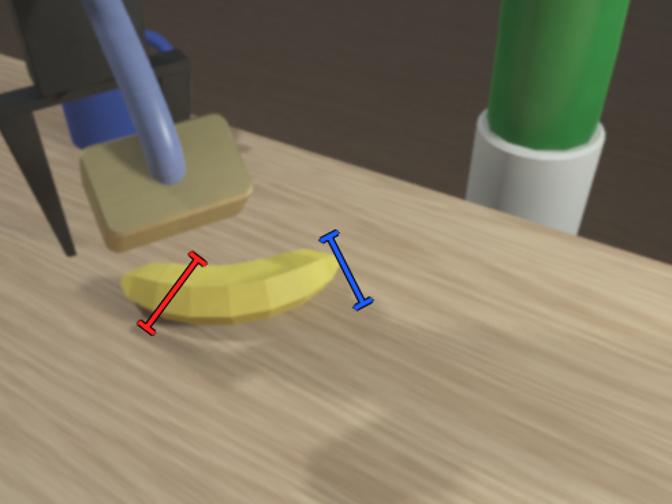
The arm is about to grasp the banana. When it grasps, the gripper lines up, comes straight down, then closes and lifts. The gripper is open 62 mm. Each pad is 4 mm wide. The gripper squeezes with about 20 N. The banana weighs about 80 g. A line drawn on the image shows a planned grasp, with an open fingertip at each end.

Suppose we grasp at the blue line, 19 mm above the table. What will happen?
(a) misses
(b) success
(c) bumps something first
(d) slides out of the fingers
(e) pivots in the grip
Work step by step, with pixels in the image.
Open fingertips: (329, 236) and (363, 303)
Way in: clear.
Between the pads: nothing. They close 6 mm short of it.
Answer: a
